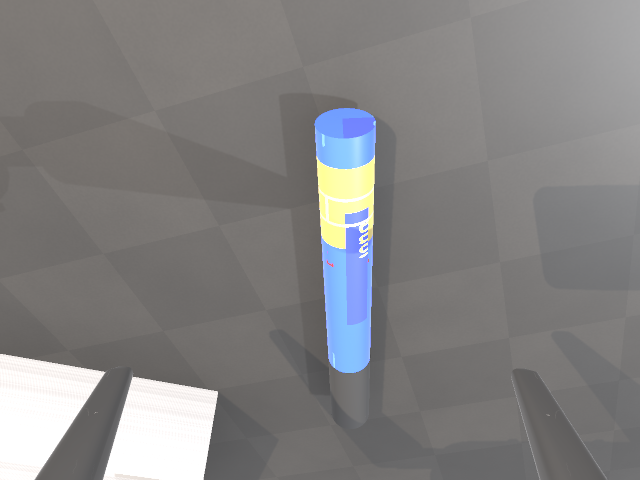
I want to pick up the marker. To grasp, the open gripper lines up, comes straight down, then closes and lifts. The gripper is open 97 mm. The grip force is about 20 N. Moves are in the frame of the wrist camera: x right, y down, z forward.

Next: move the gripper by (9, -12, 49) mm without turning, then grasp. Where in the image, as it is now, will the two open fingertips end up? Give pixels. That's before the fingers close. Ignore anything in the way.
(208, 301) and (488, 302)

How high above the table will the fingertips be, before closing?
8 mm

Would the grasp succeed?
Yes
